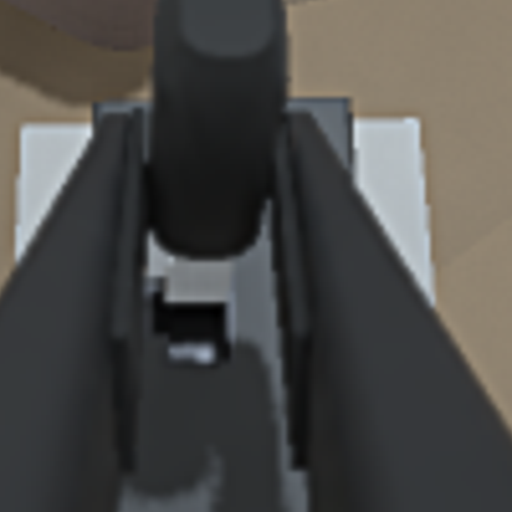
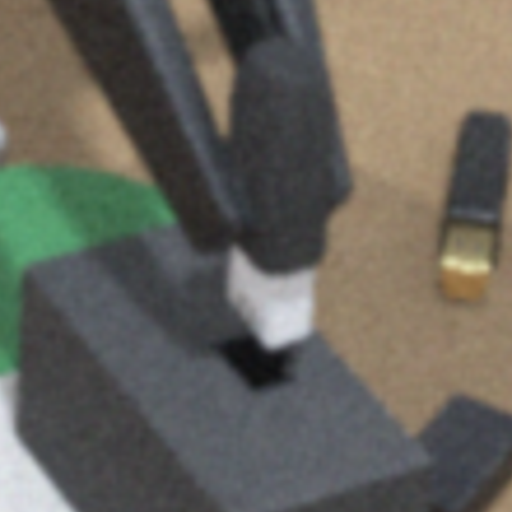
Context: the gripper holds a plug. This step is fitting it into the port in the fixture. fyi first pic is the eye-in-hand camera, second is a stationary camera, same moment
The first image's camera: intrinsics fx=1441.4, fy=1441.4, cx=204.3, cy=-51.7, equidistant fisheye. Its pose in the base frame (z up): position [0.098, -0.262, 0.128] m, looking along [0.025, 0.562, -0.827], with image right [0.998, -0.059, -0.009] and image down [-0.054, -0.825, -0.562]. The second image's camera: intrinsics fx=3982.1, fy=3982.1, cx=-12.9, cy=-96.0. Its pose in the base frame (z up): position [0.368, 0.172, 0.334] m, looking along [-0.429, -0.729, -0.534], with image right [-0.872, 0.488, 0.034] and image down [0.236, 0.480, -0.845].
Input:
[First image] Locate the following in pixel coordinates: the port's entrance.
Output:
(198, 313)

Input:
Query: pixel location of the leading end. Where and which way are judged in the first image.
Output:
(195, 257)

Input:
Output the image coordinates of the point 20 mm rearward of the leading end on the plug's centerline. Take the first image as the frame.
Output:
(206, 170)

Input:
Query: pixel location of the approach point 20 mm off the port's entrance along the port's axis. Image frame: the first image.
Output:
(196, 250)

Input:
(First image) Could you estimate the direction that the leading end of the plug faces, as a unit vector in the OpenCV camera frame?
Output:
[-0.06, 0.62, 0.78]

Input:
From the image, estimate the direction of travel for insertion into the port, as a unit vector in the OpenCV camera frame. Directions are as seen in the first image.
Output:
[0.01, 0.56, 0.83]

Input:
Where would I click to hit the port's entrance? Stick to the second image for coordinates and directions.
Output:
(253, 362)

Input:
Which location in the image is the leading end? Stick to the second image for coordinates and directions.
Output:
(269, 317)

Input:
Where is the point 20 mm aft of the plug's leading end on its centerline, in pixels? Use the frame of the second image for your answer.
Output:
(275, 214)

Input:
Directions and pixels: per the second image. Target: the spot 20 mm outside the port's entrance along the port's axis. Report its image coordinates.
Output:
(262, 253)

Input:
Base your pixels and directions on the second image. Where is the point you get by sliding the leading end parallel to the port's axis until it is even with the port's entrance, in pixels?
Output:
(263, 374)

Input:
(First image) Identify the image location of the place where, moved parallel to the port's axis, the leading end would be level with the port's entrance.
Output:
(197, 290)

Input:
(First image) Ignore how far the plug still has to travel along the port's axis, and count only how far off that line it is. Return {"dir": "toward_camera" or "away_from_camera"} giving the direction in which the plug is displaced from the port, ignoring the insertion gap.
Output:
{"dir": "away_from_camera"}

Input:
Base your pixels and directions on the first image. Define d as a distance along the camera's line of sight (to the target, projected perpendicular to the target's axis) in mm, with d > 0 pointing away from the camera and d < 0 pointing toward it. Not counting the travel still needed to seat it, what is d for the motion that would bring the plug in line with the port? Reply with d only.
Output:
-3.0

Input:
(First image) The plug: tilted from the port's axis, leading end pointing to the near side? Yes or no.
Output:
Yes

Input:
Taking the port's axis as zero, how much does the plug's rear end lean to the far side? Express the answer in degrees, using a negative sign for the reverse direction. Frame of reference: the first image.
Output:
+4.0

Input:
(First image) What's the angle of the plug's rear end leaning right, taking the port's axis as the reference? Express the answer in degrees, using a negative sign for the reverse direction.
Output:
+4.1

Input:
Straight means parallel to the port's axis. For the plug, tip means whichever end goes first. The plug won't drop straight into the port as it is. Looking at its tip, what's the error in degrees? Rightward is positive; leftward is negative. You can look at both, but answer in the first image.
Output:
-4.1°

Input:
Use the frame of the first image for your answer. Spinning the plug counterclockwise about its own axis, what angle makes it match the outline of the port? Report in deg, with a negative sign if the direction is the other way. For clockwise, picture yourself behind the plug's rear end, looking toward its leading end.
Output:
0.0

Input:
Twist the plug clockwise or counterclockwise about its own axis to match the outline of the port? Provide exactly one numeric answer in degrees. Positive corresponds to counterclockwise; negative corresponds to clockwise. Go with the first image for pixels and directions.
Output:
0.0

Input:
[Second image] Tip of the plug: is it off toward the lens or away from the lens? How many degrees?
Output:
Away from the lens, 5.6°

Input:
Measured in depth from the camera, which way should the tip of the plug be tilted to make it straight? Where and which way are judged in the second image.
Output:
Toward the camera
